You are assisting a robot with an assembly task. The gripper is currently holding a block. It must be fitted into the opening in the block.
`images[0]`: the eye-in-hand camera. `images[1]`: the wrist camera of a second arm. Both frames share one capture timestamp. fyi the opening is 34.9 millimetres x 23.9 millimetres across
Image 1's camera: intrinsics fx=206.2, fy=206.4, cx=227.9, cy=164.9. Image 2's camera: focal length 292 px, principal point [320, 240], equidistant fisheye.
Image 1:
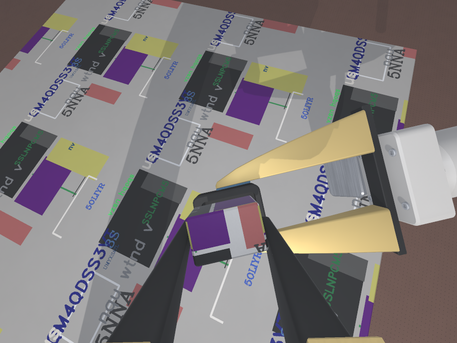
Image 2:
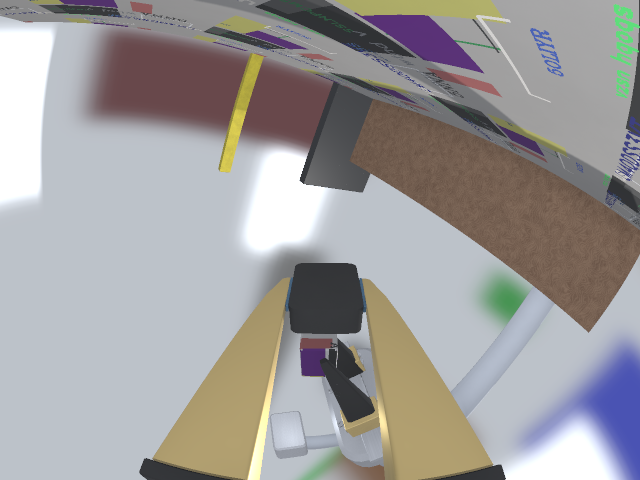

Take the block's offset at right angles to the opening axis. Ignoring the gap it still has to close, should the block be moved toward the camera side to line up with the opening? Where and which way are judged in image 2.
Yes
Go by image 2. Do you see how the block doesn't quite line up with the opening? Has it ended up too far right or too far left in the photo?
It's ended up too far left.
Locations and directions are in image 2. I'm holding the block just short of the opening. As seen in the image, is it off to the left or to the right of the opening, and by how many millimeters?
To the left, 2 mm
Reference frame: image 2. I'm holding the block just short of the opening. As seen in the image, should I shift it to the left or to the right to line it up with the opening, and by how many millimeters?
To the right, 2 mm
